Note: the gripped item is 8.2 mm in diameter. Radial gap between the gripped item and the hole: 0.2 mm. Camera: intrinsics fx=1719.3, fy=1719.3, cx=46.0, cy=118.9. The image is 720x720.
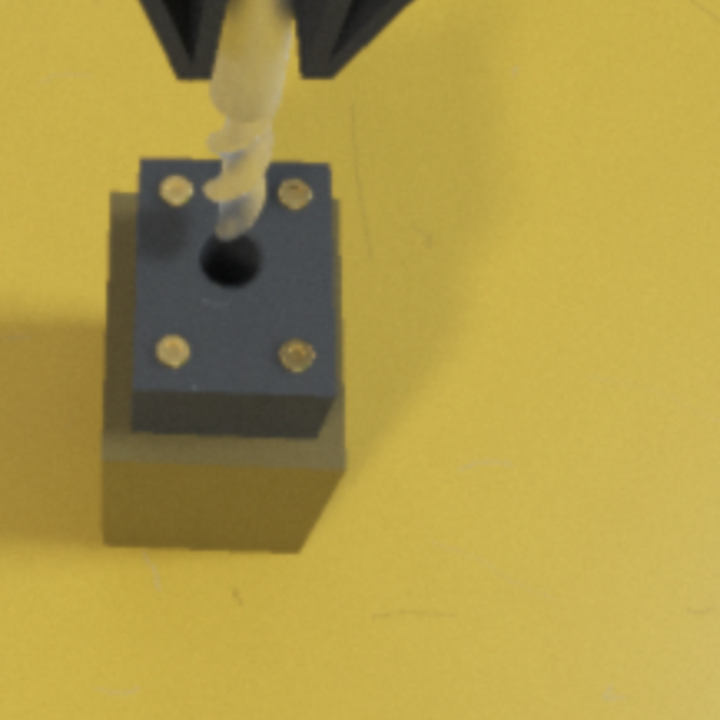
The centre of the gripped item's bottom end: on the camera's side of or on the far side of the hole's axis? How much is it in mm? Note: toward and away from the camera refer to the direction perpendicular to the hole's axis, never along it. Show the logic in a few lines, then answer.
Leading end at [231, 214], hole at [229, 257]
Gap along the axis ≈ 8.4 mm
Pushed straight in, it lands at [228, 235]
Its miss has a component of 21.2 px away from the camera
Scale that way ≈ 6.47 px/mm
Offset = 21.2 / 6.47 = 3.3 mm
So: far side, 3.3 mm
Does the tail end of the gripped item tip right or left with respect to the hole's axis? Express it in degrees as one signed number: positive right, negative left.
-1
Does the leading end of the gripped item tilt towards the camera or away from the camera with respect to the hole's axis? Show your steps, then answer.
Leading end at [231, 214]
50 mm back along its center line: [244, 96]
If it were straight, that would be at [260, 57]
The difference has a component of 40.5 px towards the camera
At about 7.88 px/mm, that's 40.5 / 7.88 = 5.1 mm
Its tail end leans asin(5.1 / 50) = 6° that way, so its leading end points away from the camera
So: away
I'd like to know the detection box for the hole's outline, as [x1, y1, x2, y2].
[200, 229, 259, 286]
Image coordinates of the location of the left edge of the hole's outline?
[200, 251]
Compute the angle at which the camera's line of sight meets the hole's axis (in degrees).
20°
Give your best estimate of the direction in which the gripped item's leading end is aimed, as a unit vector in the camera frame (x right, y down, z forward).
[0.07, 0.32, 0.94]
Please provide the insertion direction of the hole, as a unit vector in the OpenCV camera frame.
[0.03, 0.41, 0.91]
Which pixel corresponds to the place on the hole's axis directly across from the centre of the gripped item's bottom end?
[233, 237]
